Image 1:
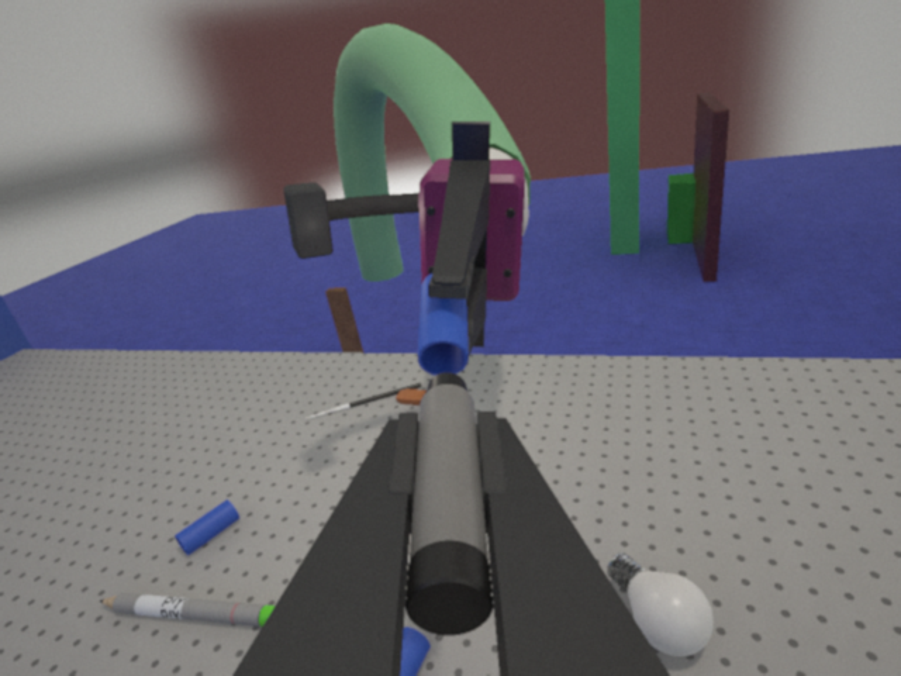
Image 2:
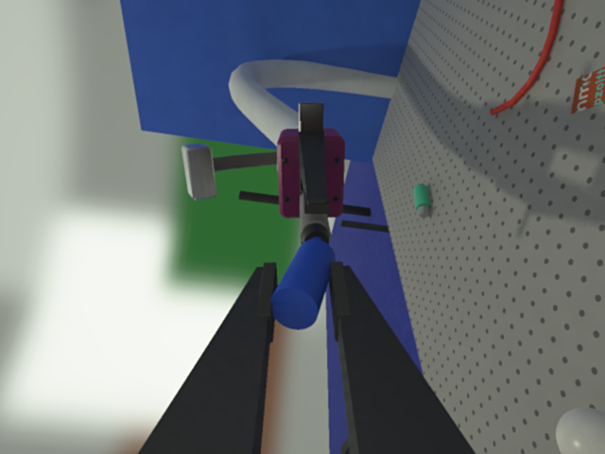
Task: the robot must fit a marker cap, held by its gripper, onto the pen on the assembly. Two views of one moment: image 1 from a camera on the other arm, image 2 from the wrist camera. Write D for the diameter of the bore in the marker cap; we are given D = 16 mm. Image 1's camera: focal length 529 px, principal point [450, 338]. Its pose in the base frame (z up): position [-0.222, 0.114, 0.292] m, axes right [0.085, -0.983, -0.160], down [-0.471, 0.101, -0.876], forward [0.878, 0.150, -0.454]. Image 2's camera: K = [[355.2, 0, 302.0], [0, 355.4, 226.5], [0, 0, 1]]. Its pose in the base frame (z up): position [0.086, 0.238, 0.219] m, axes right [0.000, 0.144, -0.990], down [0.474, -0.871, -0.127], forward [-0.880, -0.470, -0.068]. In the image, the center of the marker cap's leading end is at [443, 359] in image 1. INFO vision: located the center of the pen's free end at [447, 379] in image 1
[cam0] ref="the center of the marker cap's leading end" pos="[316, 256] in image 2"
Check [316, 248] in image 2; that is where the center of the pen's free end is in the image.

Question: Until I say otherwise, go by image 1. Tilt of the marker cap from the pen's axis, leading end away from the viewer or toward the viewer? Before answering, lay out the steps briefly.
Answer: Leading end at [443, 359]
30 mm back along its center line: [443, 308]
If it were straight, that would be at [443, 323]
The difference has a component of 16.0 px toward the viewer
At about 2.21 px/mm, that's 16.0 / 2.21 = 7.2 mm
Its rear end leans asin(7.2 / 30) = 14° that way, so its leading end points away from the viewer
=> Away
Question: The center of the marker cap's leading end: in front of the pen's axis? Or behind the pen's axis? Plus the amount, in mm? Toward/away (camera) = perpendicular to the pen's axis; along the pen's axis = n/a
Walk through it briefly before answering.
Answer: Image 1: leading end at [443, 359], pen at [447, 379]
Image 2: leading end at [316, 256], pen at [316, 248]
Let g be the gap along the axis, d the offset away from image 1's camera, and s the offset to the right in image 1
s ≈ -1.4 mm
In image 1 it looks 7.1 mm out along the axis: 0.53 g - 0.85 d - 0.01 s = 7.1
In image 2 it looks -0.8 mm across the axis (right is positive): 1.0 d - 0.09 s = -0.8
Solving: g = 11.9 mm, d = -0.9 mm
=> 0.9 mm in front
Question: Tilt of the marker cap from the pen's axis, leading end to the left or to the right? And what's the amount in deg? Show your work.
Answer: Leading end at [443, 359]
30 mm back along its center line: [443, 308]
If it were straight, that would be at [443, 323]
The difference has a component of 0.2 px to the right
At about 2.44 px/mm, that's 0.2 / 2.44 = 0.1 mm
Its rear end leans asin(0.1 / 30) = 0° that way
=> 0°
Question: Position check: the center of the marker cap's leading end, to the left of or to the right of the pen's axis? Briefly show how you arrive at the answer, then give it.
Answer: Leading end at [443, 359], pen at [447, 379]
Gap along the axis ≈ 11.9 mm
Pushed straight on, it lands at [442, 376]
Its miss has a component of 4.1 px to the left
Scale that way ≈ 2.91 px/mm
Offset = 4.1 / 2.91 = 1.4 mm
=> Left
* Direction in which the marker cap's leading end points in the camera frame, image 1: [0.01, 0.66, -0.75]
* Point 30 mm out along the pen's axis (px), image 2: [320, 279]
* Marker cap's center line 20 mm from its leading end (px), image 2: [307, 278]
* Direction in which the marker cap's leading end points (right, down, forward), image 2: [0.23, -0.38, 0.89]
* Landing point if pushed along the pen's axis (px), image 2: [315, 246]
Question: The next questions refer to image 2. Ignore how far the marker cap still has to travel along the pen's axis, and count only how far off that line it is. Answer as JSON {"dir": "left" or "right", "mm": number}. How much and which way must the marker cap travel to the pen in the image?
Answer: {"dir": "right", "mm": 0.8}
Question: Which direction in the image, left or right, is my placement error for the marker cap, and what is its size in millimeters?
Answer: Left, 0.8 mm
